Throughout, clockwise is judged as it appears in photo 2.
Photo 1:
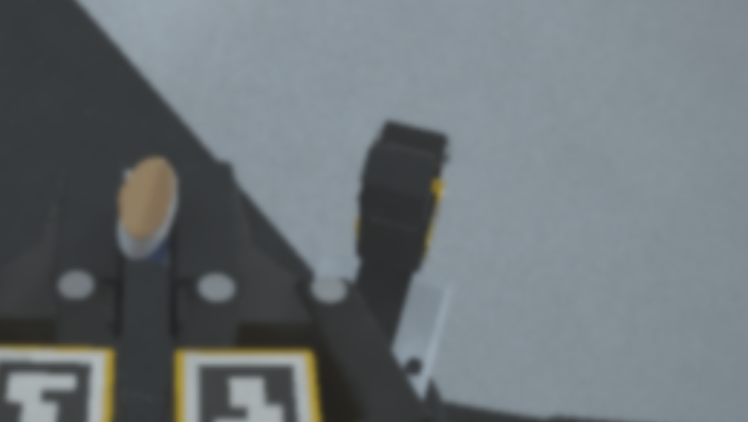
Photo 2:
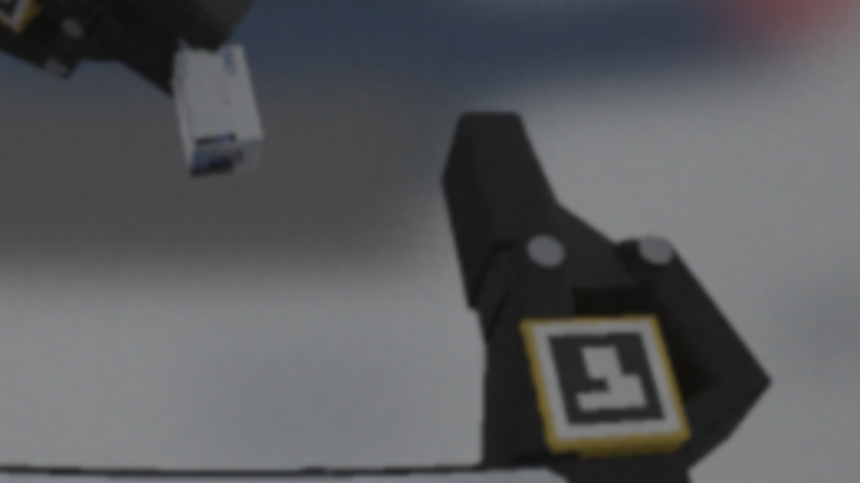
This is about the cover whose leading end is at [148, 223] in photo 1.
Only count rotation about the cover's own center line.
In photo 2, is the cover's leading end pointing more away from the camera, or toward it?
Toward
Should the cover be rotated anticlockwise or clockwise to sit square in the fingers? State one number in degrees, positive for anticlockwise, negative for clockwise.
-17
